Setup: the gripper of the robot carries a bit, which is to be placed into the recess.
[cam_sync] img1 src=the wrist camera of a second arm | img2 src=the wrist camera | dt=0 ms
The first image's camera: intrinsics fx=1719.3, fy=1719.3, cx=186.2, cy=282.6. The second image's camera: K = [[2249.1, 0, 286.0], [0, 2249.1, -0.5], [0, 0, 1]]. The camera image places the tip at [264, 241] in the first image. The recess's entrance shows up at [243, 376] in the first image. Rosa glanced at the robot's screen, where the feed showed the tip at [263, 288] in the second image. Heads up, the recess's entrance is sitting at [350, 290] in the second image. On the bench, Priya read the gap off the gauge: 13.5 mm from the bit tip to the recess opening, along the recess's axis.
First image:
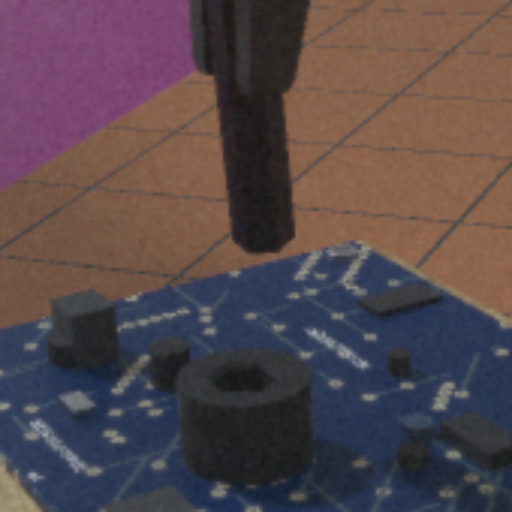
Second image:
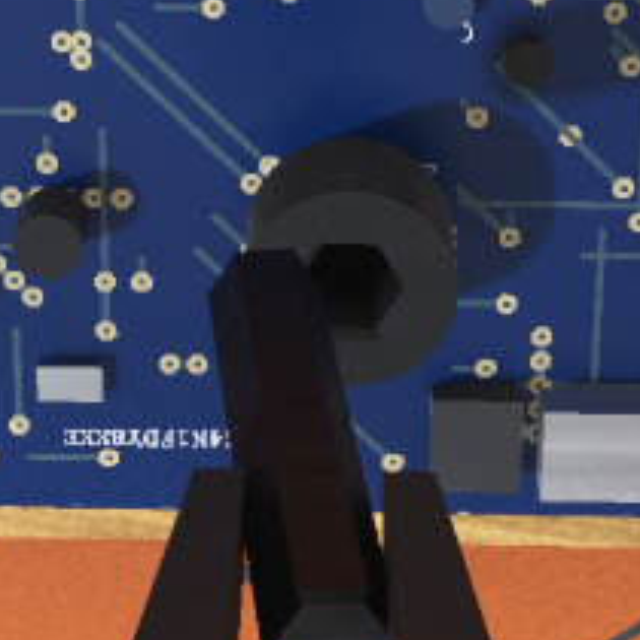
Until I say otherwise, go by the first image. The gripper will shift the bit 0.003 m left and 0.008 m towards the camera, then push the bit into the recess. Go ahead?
Not yet. Tilt the bit's rear end 2° right and 10° away from the camera, pivoting on its tip. Then make that move, and push it straight in.
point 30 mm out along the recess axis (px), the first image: [228, 131]
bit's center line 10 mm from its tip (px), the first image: [256, 167]
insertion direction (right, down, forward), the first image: [0.07, 0.92, 0.37]
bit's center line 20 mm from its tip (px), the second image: [299, 473]
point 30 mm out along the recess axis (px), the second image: [354, 513]
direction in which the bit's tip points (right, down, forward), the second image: [-0.11, -0.43, 0.90]
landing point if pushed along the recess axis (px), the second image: [268, 203]
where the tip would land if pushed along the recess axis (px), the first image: [270, 345]

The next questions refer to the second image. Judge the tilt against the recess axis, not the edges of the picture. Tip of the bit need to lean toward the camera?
No

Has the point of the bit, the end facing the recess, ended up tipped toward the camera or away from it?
Toward the camera

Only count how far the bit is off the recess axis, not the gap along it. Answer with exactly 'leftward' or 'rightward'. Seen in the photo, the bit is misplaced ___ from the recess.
leftward

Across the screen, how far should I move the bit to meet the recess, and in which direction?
6 mm to the right
